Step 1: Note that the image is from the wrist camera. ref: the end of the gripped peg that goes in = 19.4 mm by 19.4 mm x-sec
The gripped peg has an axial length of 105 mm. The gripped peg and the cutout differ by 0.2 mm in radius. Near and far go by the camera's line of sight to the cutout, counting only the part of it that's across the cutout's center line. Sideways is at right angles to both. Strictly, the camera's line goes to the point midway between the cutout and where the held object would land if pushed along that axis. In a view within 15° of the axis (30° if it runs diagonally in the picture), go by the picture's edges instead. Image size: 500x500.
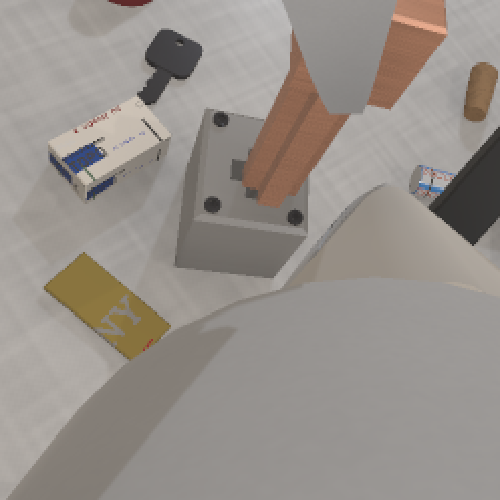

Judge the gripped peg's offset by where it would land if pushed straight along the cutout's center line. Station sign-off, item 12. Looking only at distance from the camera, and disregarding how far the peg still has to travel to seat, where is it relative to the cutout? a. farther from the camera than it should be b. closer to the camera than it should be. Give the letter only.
b

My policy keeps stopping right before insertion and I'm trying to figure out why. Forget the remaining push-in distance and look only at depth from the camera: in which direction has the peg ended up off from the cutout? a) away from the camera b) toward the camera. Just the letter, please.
b

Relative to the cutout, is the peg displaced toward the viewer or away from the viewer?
Toward the viewer

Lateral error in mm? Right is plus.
4.7 mm

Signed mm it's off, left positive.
-4.7 mm

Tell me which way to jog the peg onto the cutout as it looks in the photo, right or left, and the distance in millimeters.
Left, 4.7 millimeters
